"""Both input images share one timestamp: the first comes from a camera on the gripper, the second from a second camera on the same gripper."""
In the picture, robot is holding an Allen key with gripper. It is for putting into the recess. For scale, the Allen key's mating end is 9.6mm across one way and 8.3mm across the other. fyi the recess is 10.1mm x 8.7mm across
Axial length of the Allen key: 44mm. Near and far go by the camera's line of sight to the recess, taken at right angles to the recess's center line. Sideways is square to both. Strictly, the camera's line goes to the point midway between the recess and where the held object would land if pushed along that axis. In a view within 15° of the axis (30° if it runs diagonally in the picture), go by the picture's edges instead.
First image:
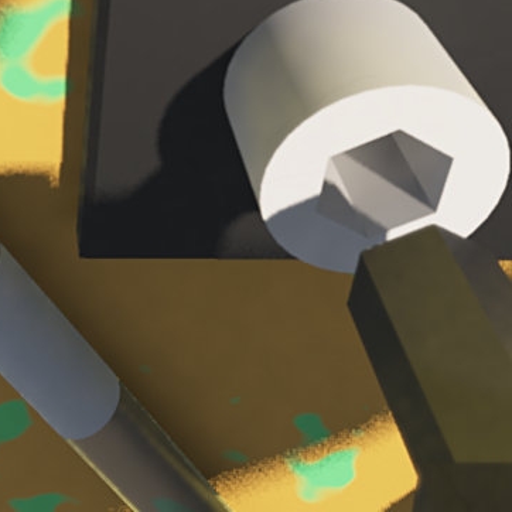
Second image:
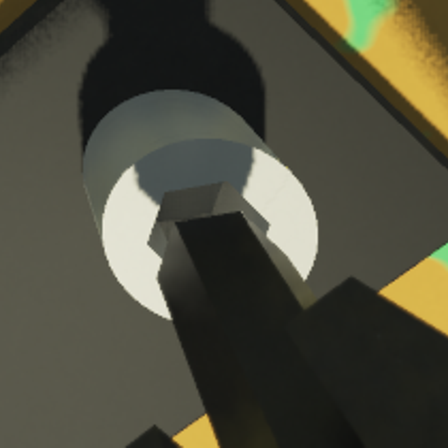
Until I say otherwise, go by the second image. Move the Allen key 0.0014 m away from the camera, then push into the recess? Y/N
Yes. It's already straight, so go ahead.
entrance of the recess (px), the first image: (383, 185)
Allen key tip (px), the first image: (414, 270)
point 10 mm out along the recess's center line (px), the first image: (441, 295)
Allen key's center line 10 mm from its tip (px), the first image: (482, 407)
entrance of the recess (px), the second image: (207, 234)
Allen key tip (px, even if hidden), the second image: (218, 263)
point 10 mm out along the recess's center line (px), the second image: (246, 301)
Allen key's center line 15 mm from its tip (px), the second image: (286, 393)
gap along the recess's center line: 0.0066 m
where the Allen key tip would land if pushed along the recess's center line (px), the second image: (195, 222)
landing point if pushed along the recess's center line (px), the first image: (378, 201)
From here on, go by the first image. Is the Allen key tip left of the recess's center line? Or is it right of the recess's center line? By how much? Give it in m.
left, 0.0008 m
